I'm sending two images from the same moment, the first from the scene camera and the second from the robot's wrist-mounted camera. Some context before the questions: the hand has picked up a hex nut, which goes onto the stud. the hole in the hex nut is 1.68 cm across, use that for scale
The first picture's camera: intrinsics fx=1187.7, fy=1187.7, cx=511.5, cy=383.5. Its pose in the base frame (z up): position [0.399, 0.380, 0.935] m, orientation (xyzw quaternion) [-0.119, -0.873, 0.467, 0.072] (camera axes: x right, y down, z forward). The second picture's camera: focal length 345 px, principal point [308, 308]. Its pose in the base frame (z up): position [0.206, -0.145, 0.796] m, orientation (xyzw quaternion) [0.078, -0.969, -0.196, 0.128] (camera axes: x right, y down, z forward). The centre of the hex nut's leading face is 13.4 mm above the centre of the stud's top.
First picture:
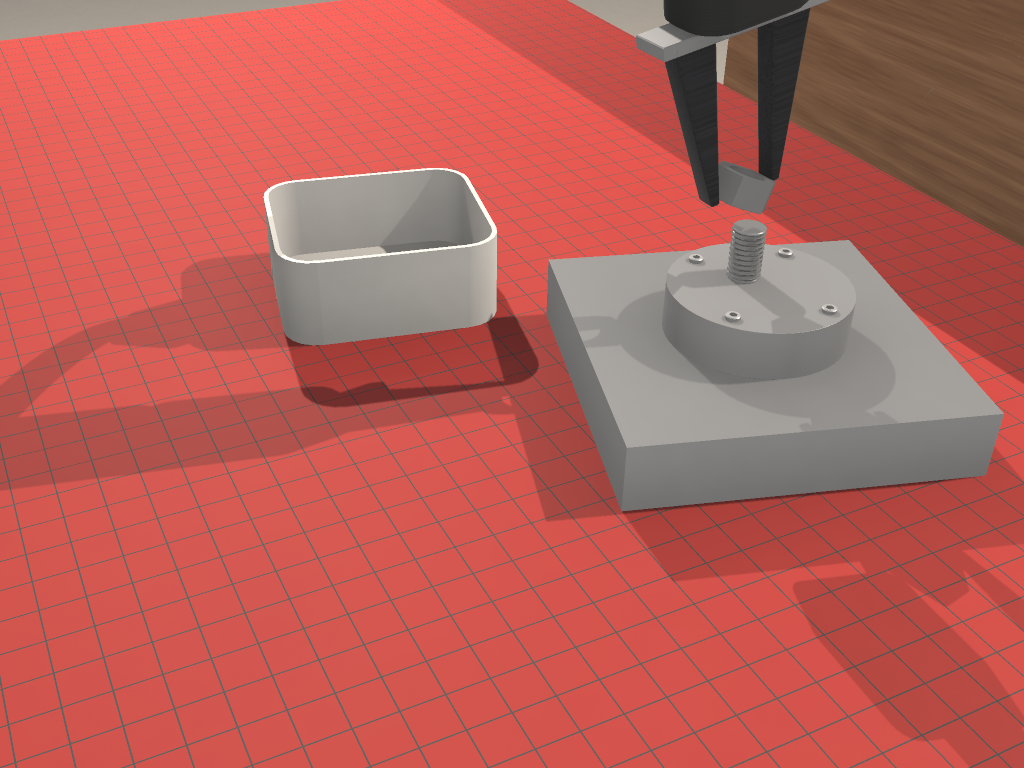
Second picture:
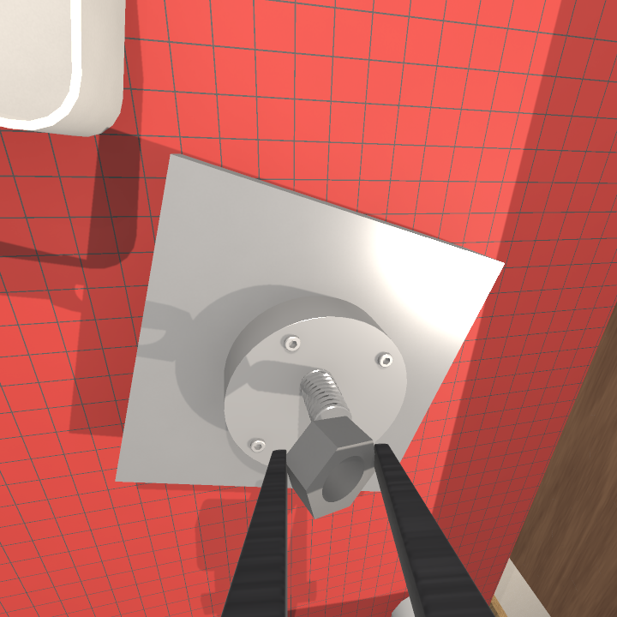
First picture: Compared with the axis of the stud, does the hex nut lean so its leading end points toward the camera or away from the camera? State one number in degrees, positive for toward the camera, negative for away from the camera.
14

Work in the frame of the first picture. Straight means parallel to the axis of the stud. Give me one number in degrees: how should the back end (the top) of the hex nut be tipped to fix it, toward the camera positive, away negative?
+14°

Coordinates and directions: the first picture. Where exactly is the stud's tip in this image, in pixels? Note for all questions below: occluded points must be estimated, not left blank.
[749, 226]

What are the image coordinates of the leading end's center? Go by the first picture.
[735, 201]

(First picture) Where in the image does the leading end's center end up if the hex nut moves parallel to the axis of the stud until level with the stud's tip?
[731, 228]

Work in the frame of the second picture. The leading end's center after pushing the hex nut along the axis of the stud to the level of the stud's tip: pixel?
[310, 423]

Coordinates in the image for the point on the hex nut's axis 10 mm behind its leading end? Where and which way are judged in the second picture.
[337, 471]

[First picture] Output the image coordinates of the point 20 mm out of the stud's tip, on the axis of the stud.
[755, 185]

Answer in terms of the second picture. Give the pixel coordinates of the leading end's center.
[319, 450]

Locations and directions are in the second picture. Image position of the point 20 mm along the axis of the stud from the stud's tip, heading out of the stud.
[350, 465]

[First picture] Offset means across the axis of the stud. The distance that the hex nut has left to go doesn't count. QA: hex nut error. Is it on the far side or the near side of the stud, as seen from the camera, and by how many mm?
Near side, 4.5 mm

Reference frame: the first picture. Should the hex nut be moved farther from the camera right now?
Yes

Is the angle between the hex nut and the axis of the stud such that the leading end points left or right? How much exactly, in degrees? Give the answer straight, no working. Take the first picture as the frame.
15° left

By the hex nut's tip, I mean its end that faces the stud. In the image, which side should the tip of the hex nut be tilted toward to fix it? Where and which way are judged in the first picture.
Right

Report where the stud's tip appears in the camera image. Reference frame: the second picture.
[333, 422]

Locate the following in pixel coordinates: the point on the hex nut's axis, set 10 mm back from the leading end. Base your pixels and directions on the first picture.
[744, 180]
